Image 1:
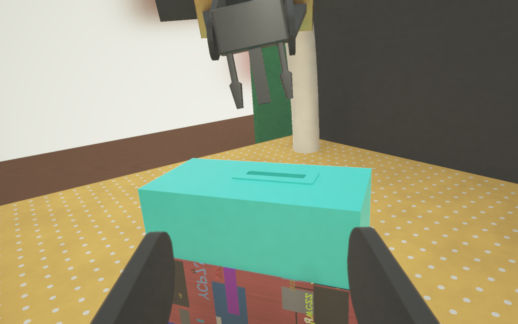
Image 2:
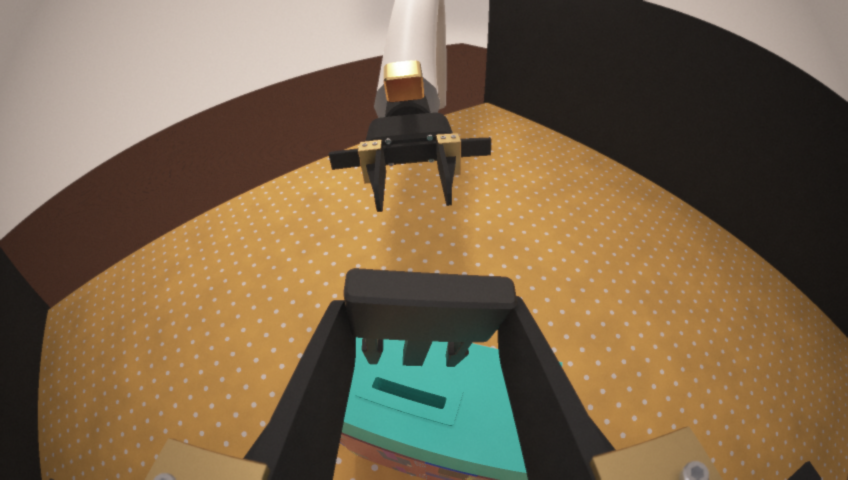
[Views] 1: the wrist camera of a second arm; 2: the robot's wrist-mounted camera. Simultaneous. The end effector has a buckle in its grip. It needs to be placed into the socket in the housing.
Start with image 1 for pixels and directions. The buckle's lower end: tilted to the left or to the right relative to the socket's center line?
right
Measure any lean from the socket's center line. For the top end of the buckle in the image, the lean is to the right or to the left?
left
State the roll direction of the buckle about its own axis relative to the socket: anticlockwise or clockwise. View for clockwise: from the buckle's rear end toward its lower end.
anticlockwise
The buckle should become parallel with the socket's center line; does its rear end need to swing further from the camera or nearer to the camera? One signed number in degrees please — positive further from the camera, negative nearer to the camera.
-9
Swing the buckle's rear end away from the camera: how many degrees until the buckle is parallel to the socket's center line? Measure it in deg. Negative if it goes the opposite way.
-9
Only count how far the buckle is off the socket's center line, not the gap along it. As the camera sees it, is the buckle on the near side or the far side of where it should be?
the far side
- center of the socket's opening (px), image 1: (275, 174)
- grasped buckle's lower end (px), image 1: (265, 103)
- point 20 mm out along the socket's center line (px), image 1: (273, 140)
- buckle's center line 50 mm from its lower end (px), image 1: (246, 7)
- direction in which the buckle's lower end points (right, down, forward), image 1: [0.19, 0.97, 0.15]
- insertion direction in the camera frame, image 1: [0.07, 0.95, 0.31]
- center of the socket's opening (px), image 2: (408, 393)
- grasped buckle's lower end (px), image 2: (412, 359)
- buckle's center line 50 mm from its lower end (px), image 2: (432, 291)
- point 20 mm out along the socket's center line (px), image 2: (405, 376)
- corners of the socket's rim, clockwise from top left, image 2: (376, 376), (447, 397), (443, 409), (371, 387)
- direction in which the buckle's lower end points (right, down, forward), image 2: [-0.12, 0.61, 0.78]
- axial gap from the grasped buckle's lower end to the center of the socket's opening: 40 mm
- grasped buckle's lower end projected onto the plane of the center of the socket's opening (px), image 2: (416, 395)
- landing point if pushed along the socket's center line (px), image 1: (269, 173)
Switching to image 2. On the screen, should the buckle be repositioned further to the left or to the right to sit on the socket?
It should be repositioned further to the left.
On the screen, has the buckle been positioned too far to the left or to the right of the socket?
It has been positioned too far to the right.
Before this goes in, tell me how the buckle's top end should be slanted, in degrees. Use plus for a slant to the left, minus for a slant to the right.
+6°
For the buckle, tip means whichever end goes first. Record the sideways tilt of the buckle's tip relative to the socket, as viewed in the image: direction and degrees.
Left, 6°
